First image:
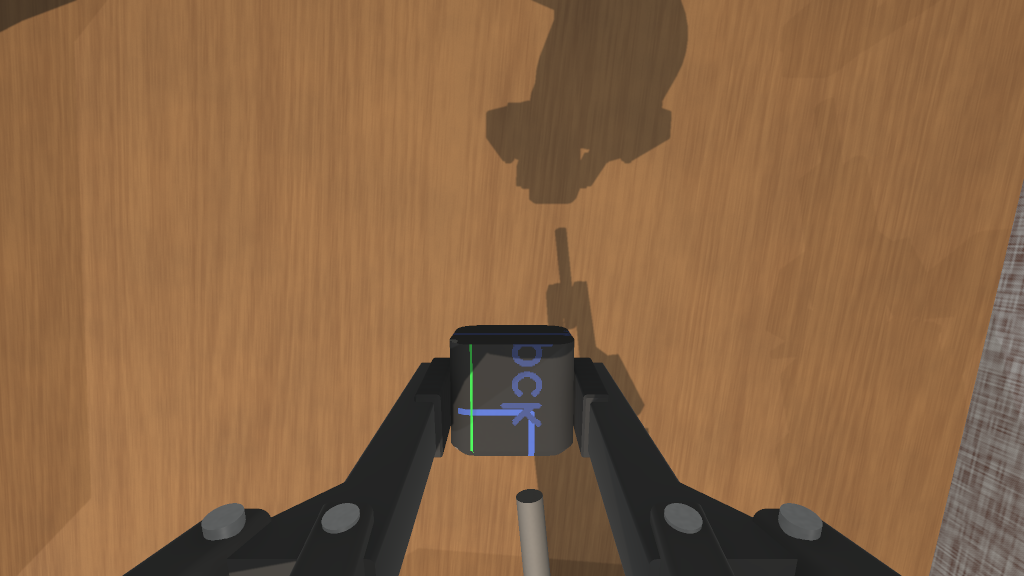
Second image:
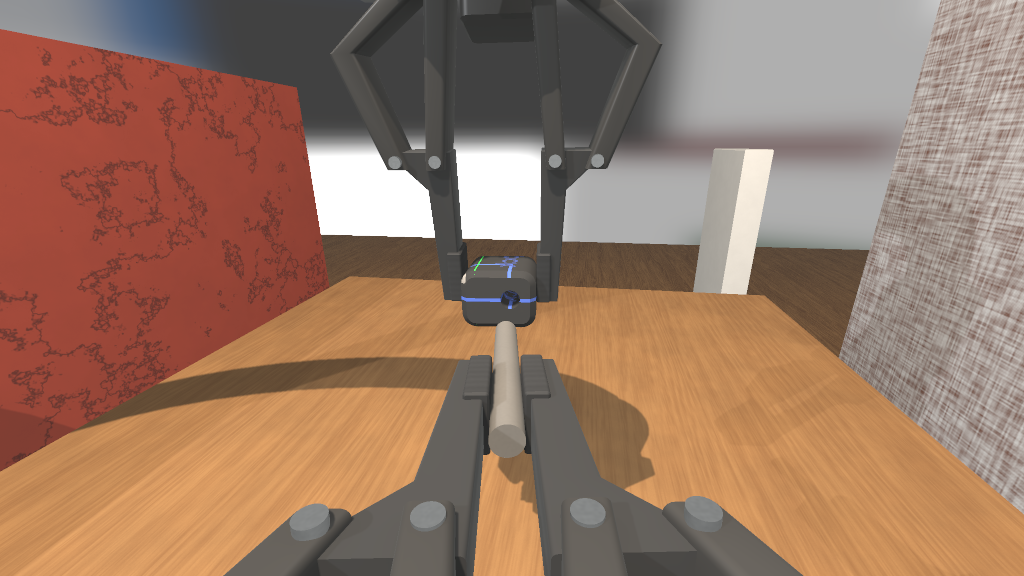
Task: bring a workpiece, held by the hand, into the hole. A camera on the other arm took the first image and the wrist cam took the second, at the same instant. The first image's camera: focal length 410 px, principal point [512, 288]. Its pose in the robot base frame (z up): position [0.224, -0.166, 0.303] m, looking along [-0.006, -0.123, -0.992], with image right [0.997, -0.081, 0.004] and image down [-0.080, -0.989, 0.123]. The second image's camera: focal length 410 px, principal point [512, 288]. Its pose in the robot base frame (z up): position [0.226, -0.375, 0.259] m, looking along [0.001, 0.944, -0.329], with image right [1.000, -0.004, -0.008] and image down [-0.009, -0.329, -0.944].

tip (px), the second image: [505, 331]
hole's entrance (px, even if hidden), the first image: [530, 438]
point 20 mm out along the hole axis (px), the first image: [530, 509]
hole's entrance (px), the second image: [510, 299]
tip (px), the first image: [529, 495]
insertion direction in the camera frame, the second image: [0.08, -0.30, 0.95]
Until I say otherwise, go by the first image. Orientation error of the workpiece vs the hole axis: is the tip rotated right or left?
left
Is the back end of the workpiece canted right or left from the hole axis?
right
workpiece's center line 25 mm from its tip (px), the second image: [506, 358]
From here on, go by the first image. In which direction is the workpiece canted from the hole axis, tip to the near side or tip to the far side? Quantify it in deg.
far side, 4 degrees
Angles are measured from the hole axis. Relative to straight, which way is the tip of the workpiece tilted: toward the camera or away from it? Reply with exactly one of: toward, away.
away
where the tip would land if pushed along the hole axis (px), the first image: [529, 429]
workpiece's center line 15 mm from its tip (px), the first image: [534, 547]
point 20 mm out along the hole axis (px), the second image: [505, 318]
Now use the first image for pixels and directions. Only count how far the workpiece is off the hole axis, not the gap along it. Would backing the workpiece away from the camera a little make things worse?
Yes
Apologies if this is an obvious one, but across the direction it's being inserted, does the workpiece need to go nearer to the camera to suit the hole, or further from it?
nearer
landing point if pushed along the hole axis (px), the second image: [510, 311]
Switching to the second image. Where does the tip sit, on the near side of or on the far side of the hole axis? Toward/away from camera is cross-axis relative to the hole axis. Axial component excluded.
far side
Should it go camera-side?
Yes.
